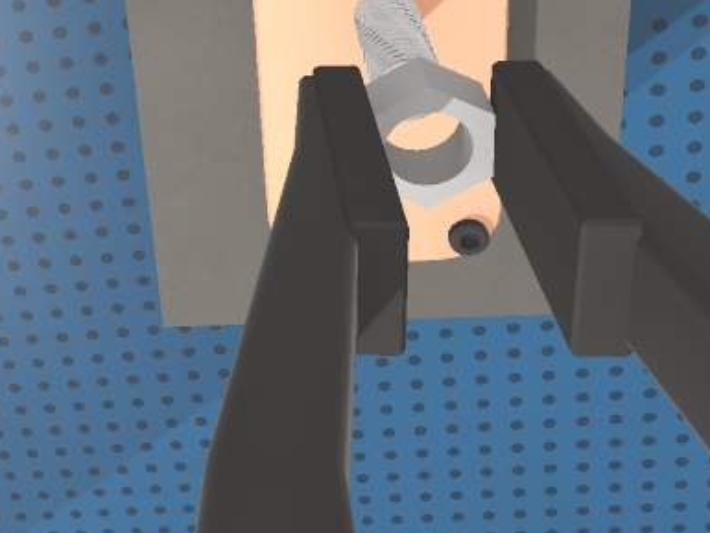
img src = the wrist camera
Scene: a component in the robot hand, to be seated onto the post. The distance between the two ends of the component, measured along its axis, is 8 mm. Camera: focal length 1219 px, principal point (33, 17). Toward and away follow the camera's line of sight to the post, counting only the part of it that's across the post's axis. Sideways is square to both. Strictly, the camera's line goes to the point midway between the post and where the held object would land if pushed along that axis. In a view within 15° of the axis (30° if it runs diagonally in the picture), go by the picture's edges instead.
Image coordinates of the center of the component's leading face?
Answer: (417, 115)
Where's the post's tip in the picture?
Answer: (410, 92)
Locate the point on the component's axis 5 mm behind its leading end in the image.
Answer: (424, 135)
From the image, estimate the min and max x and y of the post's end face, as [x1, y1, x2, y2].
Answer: [374, 62, 445, 121]
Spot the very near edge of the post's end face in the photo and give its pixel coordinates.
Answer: (400, 63)
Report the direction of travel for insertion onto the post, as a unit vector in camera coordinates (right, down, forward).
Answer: [0.11, -0.45, 0.89]
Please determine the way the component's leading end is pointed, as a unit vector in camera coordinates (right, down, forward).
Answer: [0.12, -0.45, 0.89]
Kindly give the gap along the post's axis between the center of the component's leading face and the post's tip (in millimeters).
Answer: 6.3 mm
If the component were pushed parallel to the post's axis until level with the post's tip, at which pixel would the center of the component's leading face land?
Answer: (410, 91)
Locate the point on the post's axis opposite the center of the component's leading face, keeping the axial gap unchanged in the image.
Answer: (417, 116)
